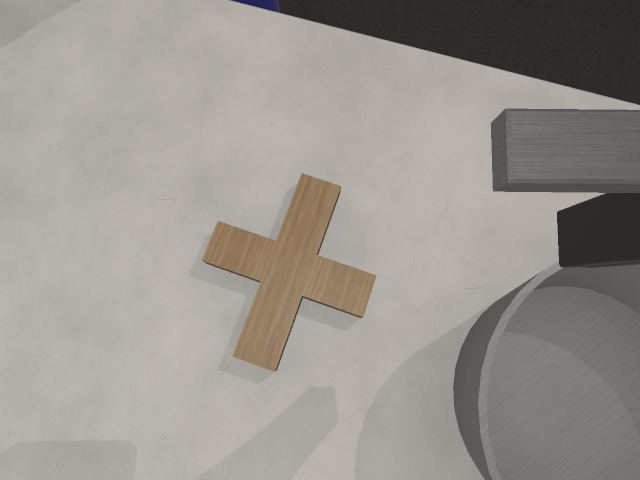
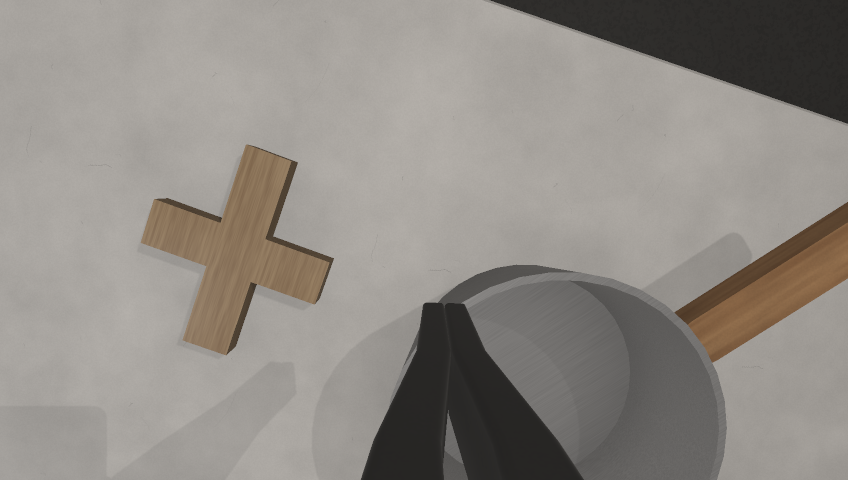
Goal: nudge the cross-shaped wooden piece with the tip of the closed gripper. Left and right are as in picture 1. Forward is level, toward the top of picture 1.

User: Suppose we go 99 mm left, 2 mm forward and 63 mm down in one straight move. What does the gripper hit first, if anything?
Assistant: Nothing
